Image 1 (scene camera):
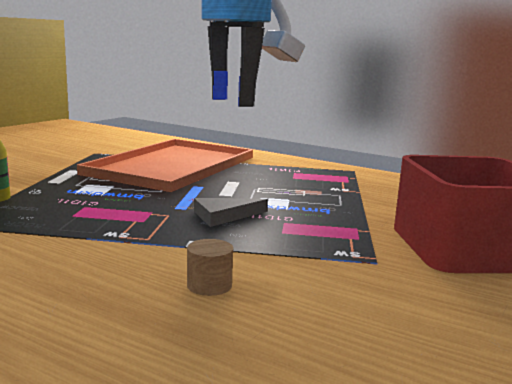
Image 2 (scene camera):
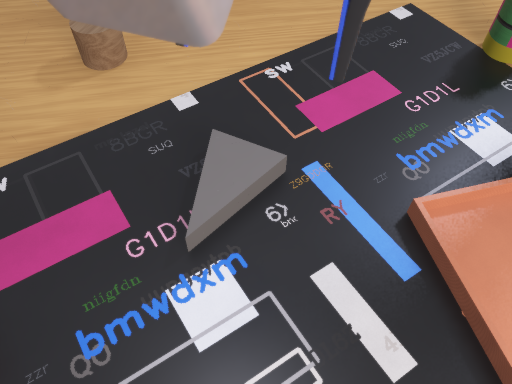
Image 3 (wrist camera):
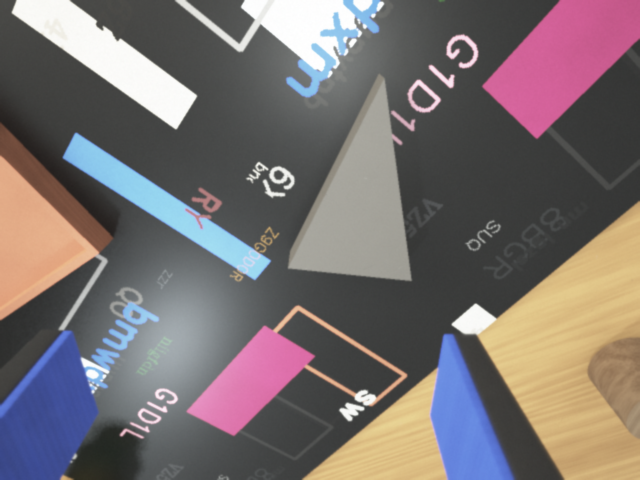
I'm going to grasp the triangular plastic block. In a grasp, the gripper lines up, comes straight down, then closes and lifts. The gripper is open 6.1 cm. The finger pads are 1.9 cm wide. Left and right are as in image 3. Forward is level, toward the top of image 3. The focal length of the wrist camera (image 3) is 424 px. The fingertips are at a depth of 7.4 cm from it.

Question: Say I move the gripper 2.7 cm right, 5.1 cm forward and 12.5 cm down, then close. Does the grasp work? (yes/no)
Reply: no

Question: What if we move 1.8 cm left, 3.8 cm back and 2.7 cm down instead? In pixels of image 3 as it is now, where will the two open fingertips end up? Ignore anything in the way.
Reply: [103, 405] and [327, 407]

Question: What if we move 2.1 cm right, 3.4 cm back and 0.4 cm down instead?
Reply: [231, 474] and [509, 476]

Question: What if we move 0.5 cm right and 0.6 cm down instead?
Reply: [128, 350] and [454, 353]

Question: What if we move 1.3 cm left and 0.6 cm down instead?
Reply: [32, 350] and [358, 353]

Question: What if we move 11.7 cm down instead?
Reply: [224, 169] and [369, 170]
